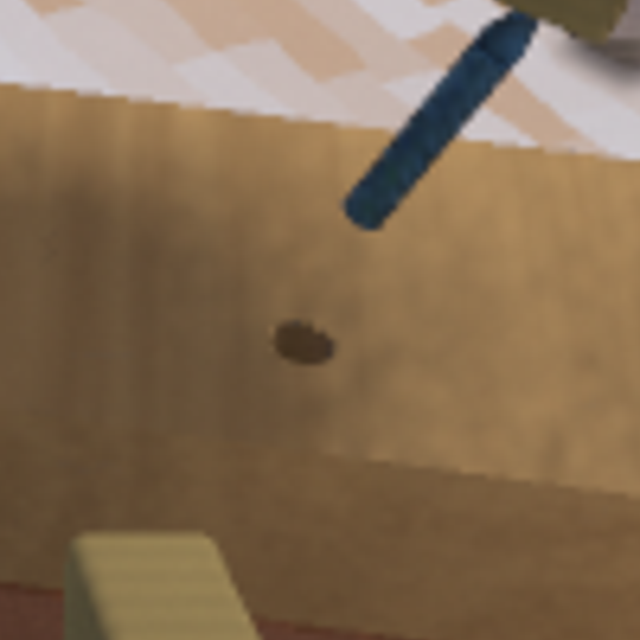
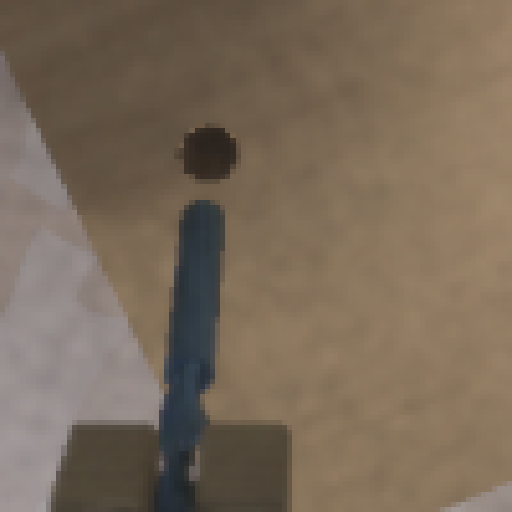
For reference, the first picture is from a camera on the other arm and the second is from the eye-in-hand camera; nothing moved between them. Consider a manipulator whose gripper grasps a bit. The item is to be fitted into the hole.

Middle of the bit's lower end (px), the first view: (360, 215)
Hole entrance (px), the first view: (303, 343)
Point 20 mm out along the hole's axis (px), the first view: (336, 200)
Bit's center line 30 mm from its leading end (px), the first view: (512, 29)
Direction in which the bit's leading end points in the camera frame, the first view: [-0.32, 0.65, 0.69]
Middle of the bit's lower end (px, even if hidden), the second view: (203, 216)
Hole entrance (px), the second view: (208, 155)
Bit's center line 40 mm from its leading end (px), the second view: (180, 473)
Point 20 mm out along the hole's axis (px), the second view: (196, 194)
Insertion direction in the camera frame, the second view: [0.01, -0.18, 0.98]
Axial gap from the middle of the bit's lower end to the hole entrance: 18.8 mm
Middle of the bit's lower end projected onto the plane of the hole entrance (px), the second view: (214, 177)
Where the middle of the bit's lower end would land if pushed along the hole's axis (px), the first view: (328, 349)
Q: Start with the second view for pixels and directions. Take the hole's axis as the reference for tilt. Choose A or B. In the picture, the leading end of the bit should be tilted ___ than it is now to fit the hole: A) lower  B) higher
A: A
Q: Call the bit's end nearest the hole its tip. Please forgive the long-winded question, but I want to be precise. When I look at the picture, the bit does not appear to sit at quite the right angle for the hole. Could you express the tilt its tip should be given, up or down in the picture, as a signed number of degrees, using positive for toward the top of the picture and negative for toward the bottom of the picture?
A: -20°
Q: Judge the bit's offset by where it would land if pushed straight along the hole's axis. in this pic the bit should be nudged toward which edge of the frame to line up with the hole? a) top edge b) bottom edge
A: a
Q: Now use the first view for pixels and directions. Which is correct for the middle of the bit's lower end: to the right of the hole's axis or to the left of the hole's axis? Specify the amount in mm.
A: Right, 2.7 mm
